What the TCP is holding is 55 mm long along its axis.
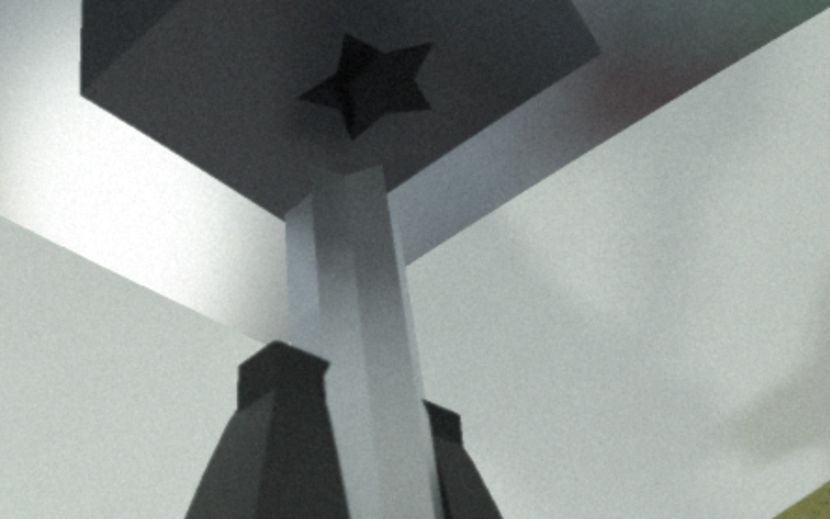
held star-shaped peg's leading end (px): (342, 200)
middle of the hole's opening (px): (372, 86)
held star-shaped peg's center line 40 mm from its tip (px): (368, 447)
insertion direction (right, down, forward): [-0.22, -0.85, 0.48]
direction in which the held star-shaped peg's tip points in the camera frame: [-0.11, -0.82, 0.56]
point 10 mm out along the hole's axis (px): (388, 135)
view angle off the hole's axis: 42°
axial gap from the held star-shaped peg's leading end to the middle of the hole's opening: 8 mm
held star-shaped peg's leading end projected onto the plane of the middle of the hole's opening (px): (332, 161)
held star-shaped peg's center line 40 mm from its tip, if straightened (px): (407, 454)
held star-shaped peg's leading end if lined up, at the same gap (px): (384, 124)
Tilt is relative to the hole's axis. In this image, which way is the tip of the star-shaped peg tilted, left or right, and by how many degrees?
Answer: Right, 6 degrees
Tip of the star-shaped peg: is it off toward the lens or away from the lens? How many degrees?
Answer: Away from the lens, 5°
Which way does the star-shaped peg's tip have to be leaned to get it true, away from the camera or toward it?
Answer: Toward
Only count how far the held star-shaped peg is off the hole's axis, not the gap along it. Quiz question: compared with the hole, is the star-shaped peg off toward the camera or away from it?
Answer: Away from it
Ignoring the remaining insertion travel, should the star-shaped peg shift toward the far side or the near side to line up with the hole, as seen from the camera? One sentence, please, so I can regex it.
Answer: It should shift toward the near side.
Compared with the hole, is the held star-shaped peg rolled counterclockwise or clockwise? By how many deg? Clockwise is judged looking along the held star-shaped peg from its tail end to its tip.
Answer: counterclockwise, 10°
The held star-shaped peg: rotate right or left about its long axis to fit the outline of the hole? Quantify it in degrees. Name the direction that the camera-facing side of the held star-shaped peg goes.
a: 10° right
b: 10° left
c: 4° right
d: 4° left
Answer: a
